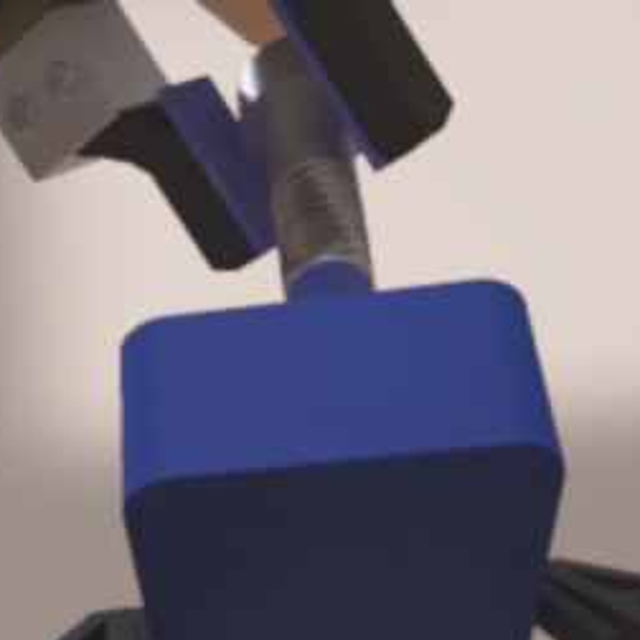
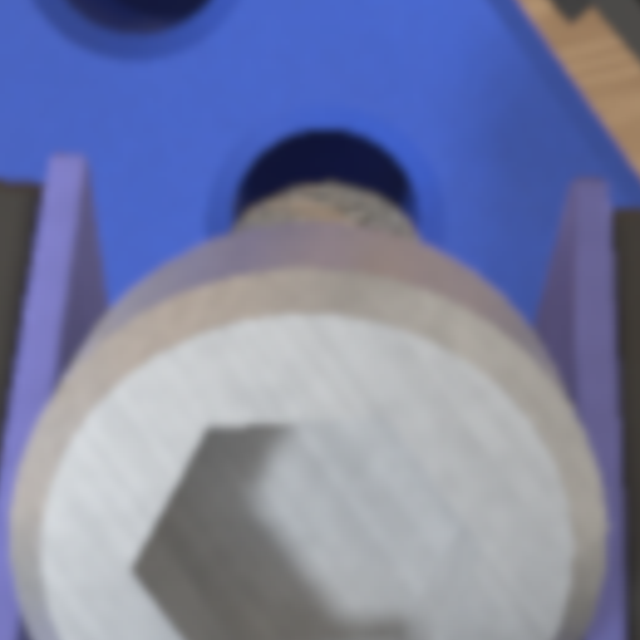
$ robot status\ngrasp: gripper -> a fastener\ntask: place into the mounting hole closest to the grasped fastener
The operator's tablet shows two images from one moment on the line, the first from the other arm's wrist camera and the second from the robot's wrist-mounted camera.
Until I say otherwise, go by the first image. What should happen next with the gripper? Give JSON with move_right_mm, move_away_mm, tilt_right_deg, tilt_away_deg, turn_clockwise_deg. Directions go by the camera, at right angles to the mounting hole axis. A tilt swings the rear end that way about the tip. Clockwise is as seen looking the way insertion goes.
{"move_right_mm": -0.1, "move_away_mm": 0.0, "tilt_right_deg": 0, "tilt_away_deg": 0, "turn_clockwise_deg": 0}
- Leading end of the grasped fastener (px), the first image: (329, 293)
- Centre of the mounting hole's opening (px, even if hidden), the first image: (347, 432)
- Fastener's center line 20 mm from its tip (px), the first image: (314, 187)
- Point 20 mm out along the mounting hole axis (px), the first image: (330, 310)
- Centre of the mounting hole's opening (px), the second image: (325, 222)
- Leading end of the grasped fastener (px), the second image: (322, 292)
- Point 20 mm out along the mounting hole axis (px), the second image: (321, 282)
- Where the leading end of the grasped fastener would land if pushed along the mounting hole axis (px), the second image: (326, 221)
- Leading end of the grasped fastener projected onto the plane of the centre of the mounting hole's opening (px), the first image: (348, 432)
